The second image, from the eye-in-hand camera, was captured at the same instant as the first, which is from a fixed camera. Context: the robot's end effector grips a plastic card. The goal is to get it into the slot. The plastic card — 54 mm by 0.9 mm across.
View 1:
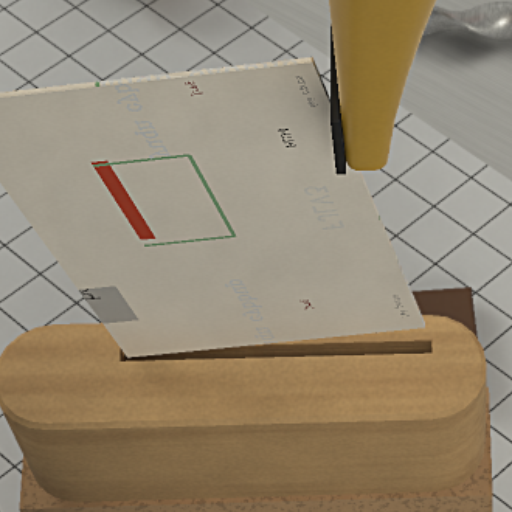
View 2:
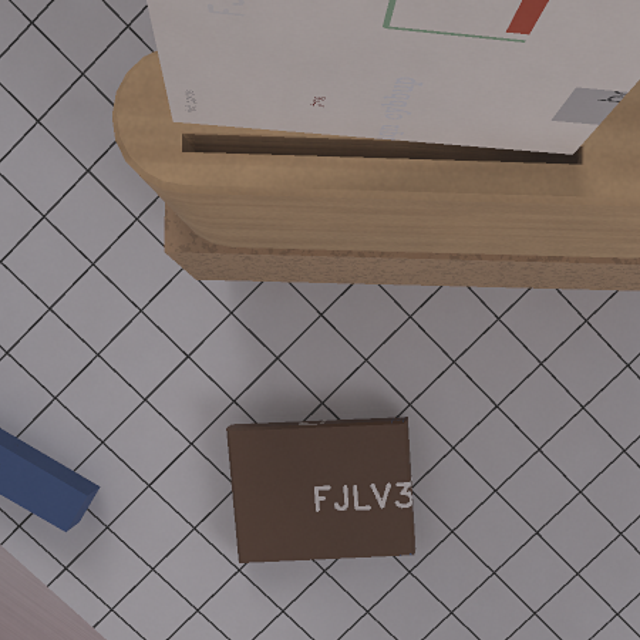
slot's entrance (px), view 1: (276, 350)
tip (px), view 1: (275, 341)
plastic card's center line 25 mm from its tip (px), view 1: (238, 276)
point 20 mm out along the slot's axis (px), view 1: (267, 299)
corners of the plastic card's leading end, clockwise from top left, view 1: (135, 352), (417, 324), (417, 329), (135, 357)
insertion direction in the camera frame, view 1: [-0.03, 0.45, 0.89]
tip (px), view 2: (379, 135)
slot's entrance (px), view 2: (383, 148)
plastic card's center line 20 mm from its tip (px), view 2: (395, 87)
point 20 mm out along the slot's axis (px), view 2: (372, 100)
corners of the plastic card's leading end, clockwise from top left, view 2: (184, 116), (563, 147), (562, 154), (184, 123)
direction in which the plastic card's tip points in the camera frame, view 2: [-0.22, 0.00, 0.98]
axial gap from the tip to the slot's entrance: 4.6 mm
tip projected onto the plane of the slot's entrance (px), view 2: (382, 146)
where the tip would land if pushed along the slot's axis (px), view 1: (277, 352)

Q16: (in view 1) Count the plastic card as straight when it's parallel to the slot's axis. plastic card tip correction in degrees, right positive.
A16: -9

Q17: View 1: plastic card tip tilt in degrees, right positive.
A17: 9

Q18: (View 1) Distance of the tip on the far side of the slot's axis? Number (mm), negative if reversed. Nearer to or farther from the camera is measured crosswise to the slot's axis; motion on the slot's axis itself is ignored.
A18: -0.4

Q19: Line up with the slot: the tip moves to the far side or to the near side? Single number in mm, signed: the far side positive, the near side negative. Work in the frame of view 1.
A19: 0.4

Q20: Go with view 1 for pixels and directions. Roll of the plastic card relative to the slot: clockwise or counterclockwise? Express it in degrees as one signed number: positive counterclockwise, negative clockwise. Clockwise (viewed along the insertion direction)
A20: 0

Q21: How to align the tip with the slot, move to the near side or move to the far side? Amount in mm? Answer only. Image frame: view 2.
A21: 0.4 mm to the near side

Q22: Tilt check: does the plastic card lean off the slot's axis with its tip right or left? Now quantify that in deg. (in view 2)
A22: 9 deg left
